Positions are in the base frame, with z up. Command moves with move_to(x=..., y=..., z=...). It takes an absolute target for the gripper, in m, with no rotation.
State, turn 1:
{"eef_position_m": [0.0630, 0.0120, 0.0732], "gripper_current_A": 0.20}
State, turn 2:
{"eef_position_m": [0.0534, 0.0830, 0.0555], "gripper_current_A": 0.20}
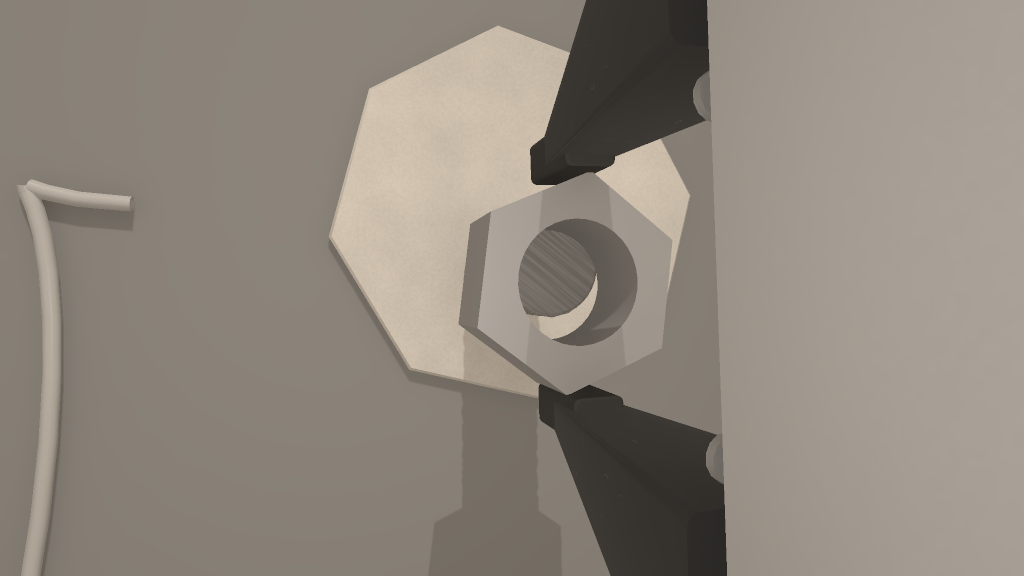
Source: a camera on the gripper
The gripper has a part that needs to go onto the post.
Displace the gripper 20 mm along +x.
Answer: move_to(x=0.0734, y=0.0830, z=0.0555)
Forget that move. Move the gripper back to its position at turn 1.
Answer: move_to(x=0.0630, y=0.0120, z=0.0732)
